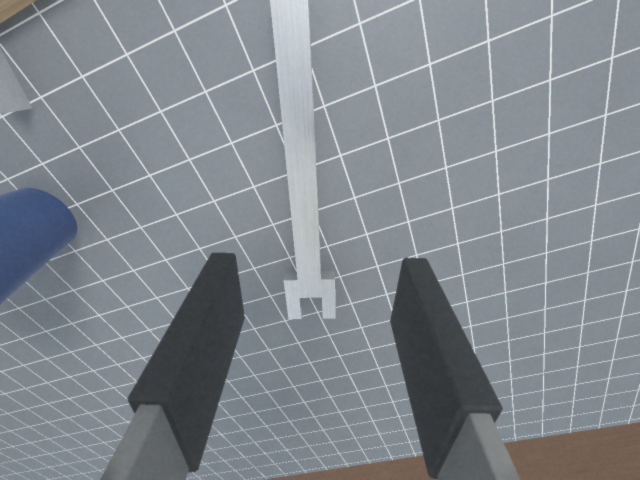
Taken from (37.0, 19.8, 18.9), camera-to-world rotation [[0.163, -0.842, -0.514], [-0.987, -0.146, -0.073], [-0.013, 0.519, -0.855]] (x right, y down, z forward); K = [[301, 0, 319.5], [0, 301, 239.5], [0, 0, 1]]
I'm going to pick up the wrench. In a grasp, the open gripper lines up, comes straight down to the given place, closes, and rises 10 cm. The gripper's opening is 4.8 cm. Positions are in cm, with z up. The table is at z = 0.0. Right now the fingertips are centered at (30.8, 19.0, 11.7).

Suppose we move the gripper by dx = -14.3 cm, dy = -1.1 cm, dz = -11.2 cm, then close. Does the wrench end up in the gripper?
No

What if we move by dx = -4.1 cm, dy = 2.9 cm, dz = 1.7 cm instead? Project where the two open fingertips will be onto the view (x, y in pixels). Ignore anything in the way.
(136, 406) and (284, 409)

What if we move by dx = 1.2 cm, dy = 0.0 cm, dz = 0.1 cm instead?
(241, 256) and (408, 261)
